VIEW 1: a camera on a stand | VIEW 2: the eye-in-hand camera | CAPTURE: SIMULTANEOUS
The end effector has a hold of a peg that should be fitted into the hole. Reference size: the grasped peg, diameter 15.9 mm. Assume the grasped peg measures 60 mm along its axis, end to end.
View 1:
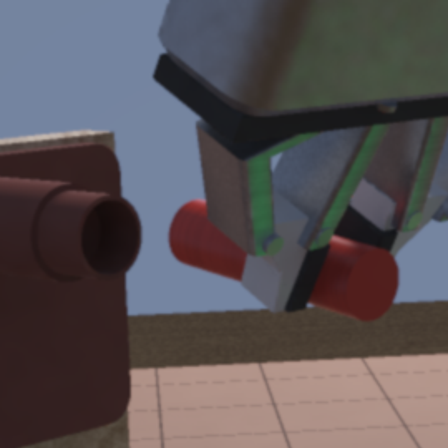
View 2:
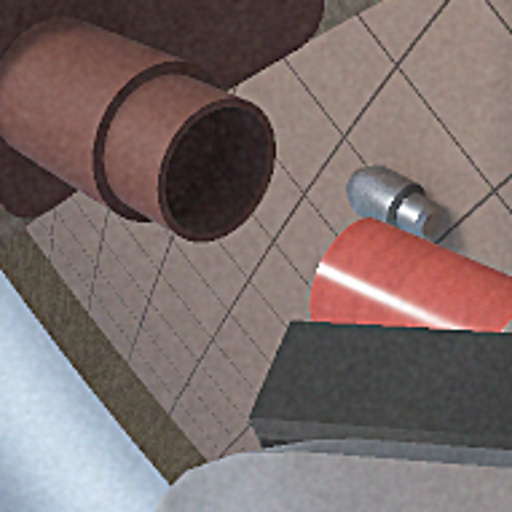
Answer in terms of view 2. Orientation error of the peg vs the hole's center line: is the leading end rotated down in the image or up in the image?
down

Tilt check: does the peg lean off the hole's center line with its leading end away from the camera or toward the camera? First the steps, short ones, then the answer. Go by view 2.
If it were straight, the peg would be seen about 51° from end-on
It's seen about 58° from end-on
Its back end leans 58 - 51 = 7° away from the camera, so its leading end points toward the camera
So: toward
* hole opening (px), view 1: [110, 237]
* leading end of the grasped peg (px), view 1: [194, 232]
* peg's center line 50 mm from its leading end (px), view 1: [341, 275]
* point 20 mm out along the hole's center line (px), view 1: [163, 243]
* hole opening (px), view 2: [218, 171]
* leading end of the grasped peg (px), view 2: [352, 278]
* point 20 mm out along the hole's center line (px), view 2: [304, 214]
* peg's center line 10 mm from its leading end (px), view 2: [414, 307]
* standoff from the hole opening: 33.2 mm
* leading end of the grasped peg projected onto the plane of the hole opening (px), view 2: [201, 197]
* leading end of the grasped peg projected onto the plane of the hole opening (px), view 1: [103, 222]
